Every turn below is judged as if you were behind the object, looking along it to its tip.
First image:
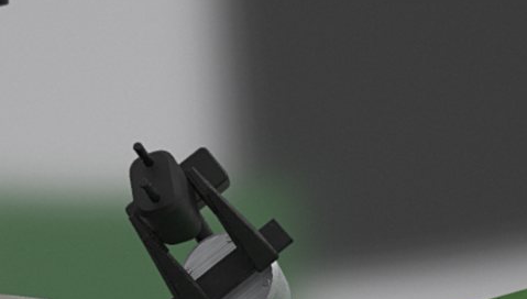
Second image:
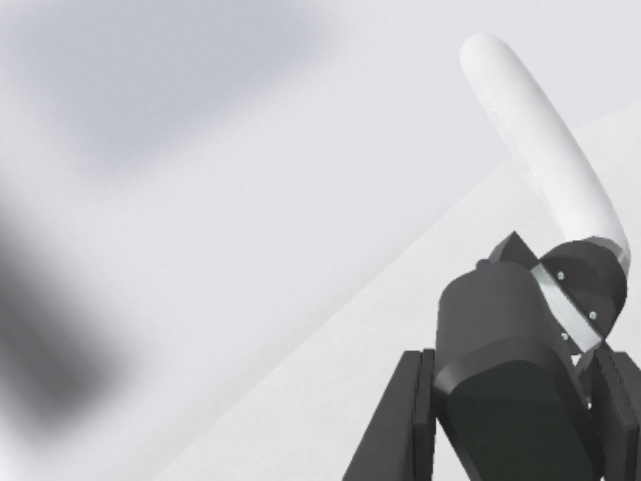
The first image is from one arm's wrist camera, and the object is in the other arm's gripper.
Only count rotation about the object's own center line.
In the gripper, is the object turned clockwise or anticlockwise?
Anticlockwise
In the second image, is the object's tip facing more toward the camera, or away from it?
Away
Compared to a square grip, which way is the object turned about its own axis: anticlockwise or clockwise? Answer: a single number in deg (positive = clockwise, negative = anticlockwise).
-25
